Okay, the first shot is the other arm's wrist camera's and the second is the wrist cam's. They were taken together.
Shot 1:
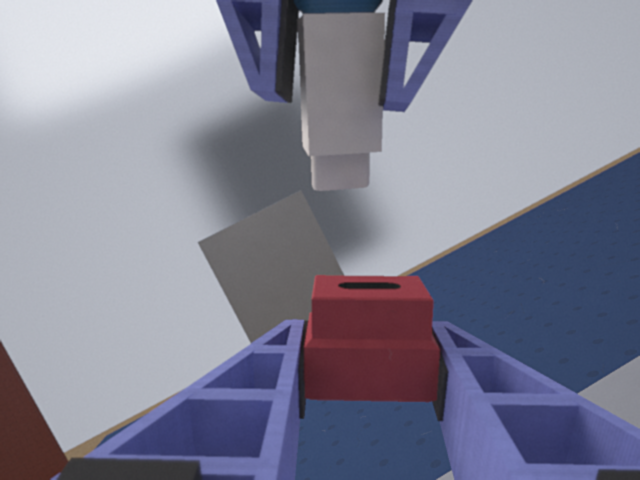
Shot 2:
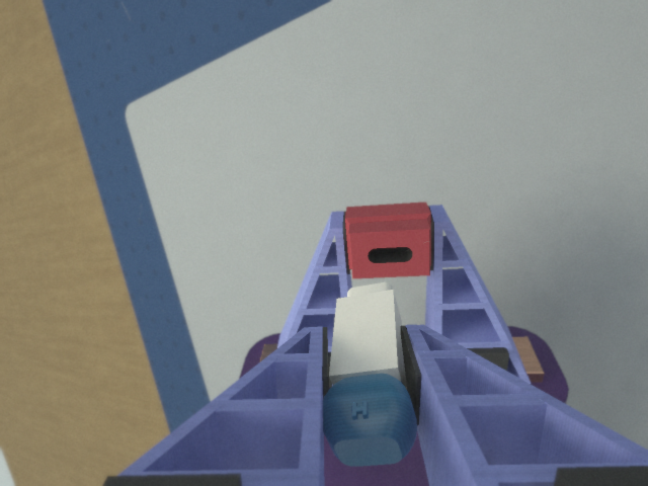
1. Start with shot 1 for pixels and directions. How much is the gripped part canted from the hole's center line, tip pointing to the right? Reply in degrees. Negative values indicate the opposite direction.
1
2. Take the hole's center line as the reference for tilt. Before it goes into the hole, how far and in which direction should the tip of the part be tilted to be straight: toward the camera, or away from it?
10° toward the camera
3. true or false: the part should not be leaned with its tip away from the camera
true
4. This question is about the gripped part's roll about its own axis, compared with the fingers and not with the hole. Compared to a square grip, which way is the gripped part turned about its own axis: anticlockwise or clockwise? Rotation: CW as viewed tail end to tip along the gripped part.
Anticlockwise
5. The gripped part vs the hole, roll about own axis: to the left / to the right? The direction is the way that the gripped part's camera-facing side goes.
Right
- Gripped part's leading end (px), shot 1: x=341, y=187
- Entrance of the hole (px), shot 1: x=369, y=285
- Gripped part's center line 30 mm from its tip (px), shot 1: x=339, y=36
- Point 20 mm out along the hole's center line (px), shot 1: x=371, y=198
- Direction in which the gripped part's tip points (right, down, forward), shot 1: [0.03, 0.92, 0.38]
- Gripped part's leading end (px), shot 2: x=369, y=289
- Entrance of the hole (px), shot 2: x=390, y=255
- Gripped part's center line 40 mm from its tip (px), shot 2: x=368, y=415
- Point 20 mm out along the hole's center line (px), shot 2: x=393, y=285
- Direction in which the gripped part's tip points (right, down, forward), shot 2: [0.09, -0.56, 0.83]
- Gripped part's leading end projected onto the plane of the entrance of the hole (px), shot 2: x=369, y=255
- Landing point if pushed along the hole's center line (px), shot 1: x=340, y=285
